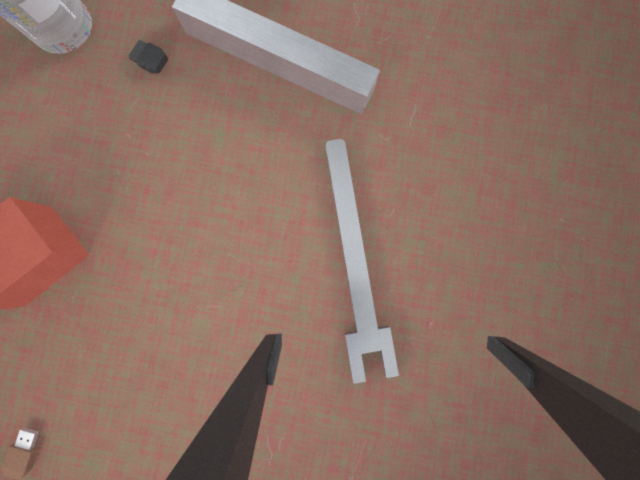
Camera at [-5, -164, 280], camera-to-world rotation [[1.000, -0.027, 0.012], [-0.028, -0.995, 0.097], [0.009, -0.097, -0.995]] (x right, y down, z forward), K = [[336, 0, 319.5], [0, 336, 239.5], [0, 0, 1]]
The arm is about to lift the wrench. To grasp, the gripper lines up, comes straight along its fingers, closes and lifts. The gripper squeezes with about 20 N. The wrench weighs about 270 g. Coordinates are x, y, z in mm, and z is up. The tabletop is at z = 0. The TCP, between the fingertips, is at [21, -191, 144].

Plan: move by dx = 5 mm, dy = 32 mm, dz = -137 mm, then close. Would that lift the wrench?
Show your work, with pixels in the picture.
Open fingertips: [305, 265] and [405, 266]
Their height above the table: 6 mm
Way in: clear.
The fingers overlap it by 4 mm from their tips.
Width at the pads: 17 mm
Once gripped, the pads press on it about 10° from head-on.
Weight: about 270 g
Center of mass: [356, 267]
The pads can hold that.
Answer: Yes.
